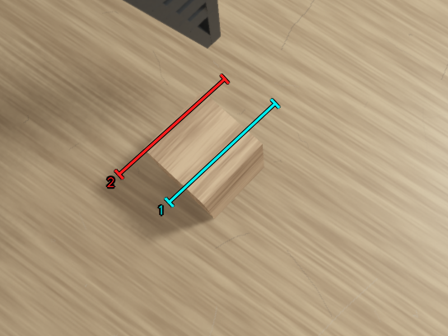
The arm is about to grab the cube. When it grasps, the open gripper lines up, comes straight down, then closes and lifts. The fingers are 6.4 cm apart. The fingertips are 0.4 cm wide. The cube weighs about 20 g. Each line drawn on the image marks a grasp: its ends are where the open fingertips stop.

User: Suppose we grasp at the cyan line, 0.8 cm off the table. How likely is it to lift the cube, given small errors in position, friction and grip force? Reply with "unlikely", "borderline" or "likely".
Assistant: likely
